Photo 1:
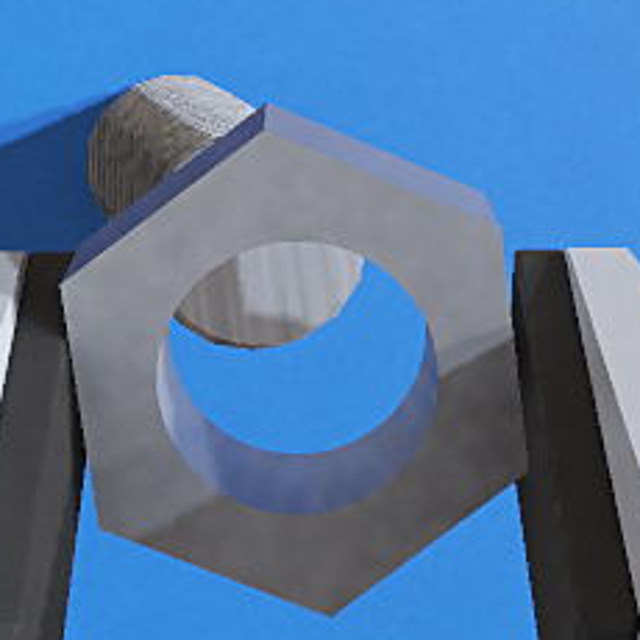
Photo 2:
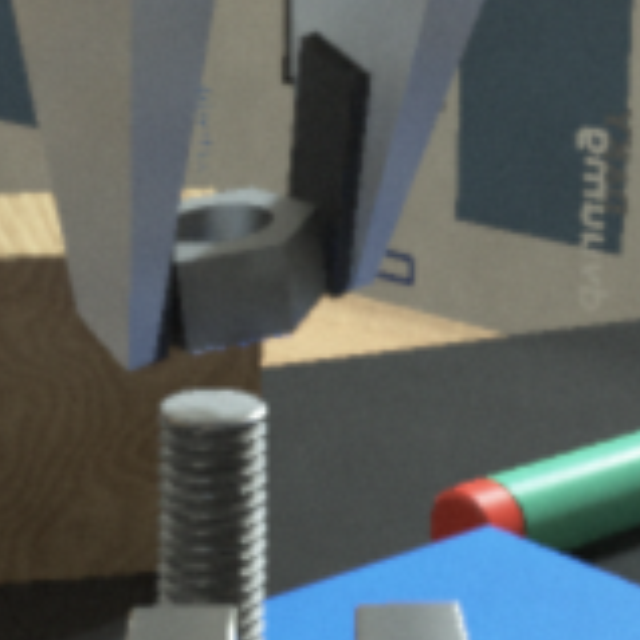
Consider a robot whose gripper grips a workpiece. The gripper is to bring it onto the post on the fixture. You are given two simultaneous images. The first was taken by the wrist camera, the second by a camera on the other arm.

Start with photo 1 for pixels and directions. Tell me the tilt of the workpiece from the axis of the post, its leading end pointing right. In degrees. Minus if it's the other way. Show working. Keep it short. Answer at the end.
Leading end at [297, 330]
10 mm back along its center line: [298, 378]
If it were straight, that would be at [336, 371]
The difference has a component of 37.7 px left
At about 22.45 px/mm, that's 37.7 / 22.45 = 1.7 mm
Its tail end leans asin(1.7 / 10) = 10° that way, so its leading end points right
Final answer: 10
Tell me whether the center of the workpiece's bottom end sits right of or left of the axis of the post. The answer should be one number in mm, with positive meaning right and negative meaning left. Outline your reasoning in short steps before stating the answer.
Leading end at [297, 330], post at [258, 242]
Gap along the axis ≈ 11.1 mm
Pushed straight on, it lands at [262, 291]
Its miss has a component of 3.2 px right
Scale that way ≈ 18.91 px/mm
Offset = 3.2 / 18.91 = 0.2 mm
Final answer: 0.2
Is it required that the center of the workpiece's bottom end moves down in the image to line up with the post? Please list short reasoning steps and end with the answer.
Leading end at [297, 330], post at [258, 242]
Gap along the axis ≈ 11.1 mm
Pushed straight on, it lands at [262, 291]
Its miss has a component of 49.5 px down in the image
Scale that way ≈ 18.82 px/mm
Offset = 49.5 / 18.82 = 2.6 mm
Final answer: no
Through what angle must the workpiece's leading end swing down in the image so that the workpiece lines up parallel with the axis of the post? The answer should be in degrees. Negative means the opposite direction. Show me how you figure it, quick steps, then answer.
Leading end at [297, 330]
10 mm back along its center line: [298, 378]
If it were straight, that would be at [336, 371]
The difference has a component of 6.5 px down in the image
At about 22.27 px/mm, that's 6.5 / 22.27 = 0.3 mm
Its tail end leans asin(0.3 / 10) = 2° that way, so its leading end points up in the image
Final answer: 2
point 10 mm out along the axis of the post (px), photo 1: [289, 272]
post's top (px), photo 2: [212, 405]
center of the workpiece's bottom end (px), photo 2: [227, 312]
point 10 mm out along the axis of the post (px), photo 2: [213, 316]
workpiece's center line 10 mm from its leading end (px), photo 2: [215, 224]
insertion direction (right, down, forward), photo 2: [-0.01, 0.98, 0.18]
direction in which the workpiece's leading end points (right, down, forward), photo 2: [0.11, 0.95, 0.29]
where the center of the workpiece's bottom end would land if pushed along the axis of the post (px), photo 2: [226, 411]
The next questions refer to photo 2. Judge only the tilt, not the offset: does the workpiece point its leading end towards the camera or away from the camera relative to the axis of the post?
away
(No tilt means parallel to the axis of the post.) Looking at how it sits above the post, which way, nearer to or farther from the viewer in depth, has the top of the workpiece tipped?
Toward the viewer
